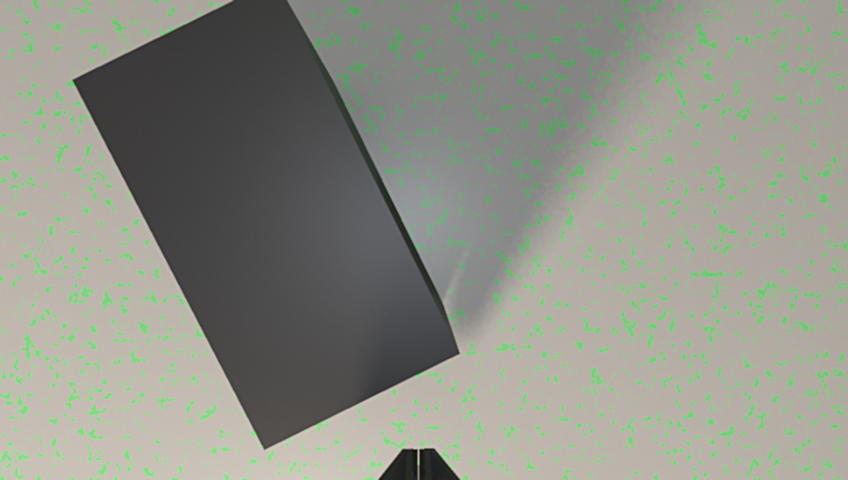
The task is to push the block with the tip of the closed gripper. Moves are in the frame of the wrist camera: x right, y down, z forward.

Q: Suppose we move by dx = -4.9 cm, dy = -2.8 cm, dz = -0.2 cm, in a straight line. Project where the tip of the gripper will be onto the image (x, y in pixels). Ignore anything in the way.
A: (266, 381)

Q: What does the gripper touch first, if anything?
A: The block

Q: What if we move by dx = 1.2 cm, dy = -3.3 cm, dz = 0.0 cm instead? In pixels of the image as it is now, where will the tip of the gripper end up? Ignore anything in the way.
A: (455, 363)
